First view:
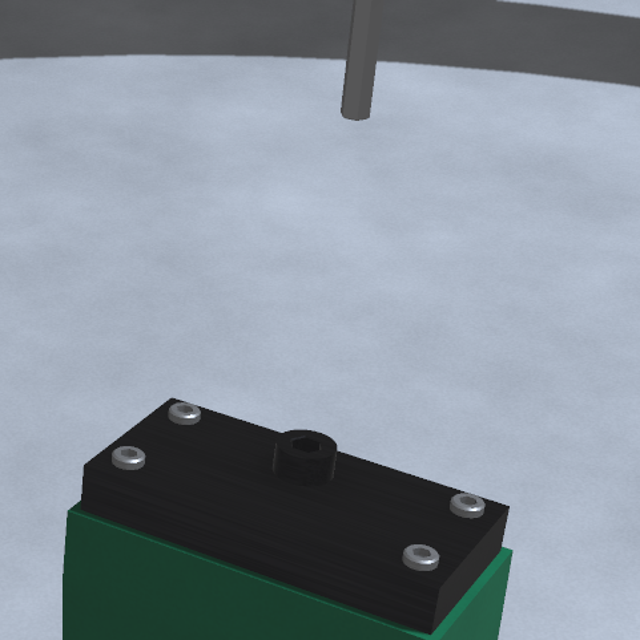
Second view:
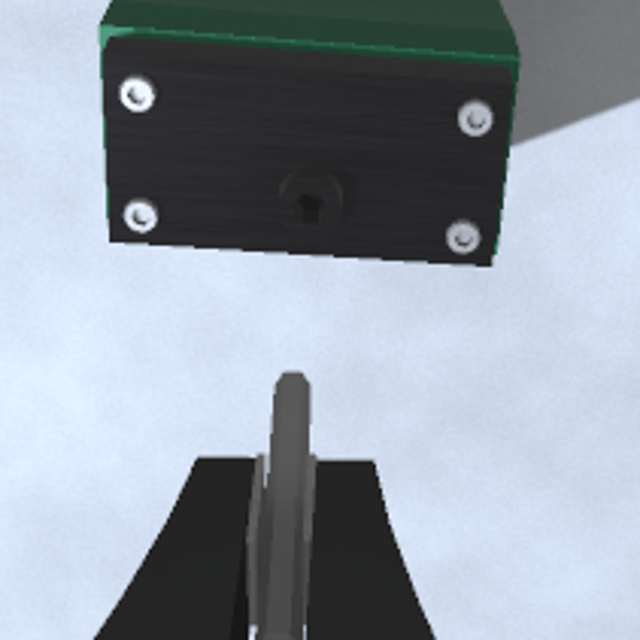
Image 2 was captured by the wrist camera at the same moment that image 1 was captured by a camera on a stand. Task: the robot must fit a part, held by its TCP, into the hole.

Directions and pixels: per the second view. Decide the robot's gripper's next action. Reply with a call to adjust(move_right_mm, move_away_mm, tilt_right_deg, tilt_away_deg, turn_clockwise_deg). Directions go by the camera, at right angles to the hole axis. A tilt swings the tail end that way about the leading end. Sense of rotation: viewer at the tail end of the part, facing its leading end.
adjust(0.3, 0.0, -1, 1, 2)

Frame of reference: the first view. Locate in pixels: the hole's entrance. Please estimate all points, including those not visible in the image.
(306, 444)

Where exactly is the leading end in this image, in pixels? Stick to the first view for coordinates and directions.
(354, 116)

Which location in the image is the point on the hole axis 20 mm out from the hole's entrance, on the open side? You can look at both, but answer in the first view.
(321, 336)

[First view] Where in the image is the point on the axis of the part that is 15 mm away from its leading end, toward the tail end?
(366, 19)

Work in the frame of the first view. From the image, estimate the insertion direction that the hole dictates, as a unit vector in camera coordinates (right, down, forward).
[-0.05, 0.86, 0.51]

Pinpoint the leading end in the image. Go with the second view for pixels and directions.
(293, 384)

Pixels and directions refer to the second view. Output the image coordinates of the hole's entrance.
(310, 209)

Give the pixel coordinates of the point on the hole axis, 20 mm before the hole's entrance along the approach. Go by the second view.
(305, 262)

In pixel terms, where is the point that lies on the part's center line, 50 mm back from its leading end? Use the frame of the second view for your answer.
(280, 617)

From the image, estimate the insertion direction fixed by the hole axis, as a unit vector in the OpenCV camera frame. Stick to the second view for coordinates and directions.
[-0.03, -0.59, 0.81]

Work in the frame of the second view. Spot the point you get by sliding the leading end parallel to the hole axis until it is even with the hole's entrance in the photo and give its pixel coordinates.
(308, 209)

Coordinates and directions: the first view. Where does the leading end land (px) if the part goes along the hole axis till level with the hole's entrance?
(308, 444)
